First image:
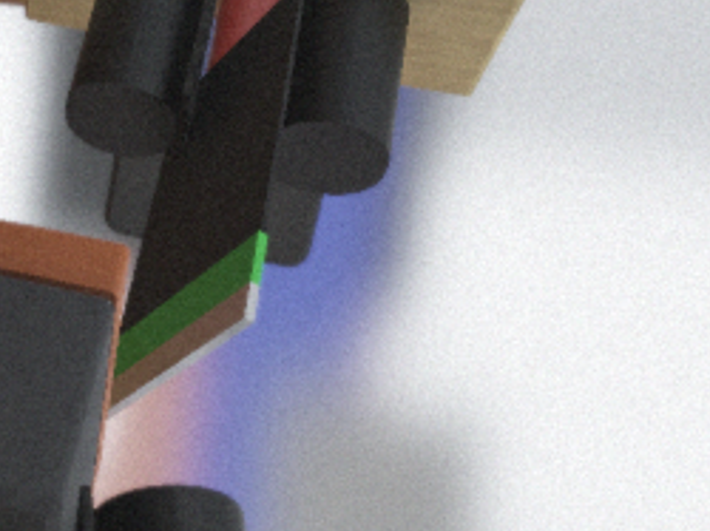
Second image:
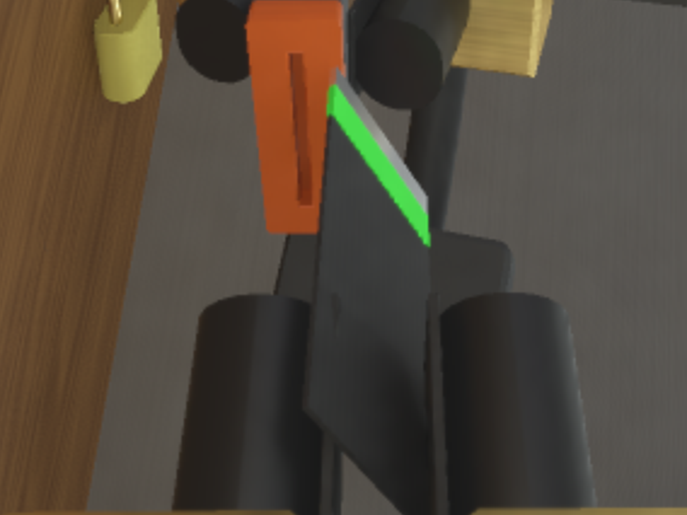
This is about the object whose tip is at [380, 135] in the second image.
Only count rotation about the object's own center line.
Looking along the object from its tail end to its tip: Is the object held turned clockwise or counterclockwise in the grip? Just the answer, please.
counterclockwise
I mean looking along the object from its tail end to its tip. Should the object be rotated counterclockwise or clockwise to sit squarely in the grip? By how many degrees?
clockwise, 28.6°
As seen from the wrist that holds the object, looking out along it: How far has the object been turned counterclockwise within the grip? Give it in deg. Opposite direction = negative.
28.6
